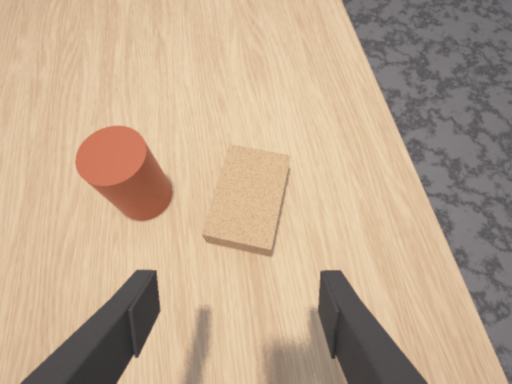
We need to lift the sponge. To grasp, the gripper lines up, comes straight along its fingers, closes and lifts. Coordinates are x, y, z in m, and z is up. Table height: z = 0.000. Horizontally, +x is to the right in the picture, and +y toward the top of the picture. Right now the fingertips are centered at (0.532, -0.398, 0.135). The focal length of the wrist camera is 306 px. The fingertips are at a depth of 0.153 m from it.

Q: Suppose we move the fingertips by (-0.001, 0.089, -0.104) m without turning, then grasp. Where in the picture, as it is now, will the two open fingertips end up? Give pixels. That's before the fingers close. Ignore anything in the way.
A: (204, 204) and (290, 204)

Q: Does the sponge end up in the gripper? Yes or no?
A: Yes
